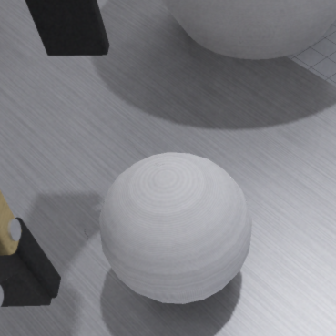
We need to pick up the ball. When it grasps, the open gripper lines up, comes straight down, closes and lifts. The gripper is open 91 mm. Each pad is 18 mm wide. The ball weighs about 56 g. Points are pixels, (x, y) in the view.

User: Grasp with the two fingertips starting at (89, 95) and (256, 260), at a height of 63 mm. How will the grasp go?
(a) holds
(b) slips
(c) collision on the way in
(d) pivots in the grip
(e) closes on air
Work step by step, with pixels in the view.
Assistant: Way in: clear.
Between the pads: nothing. They close 7 mm short of it.
Answer: e
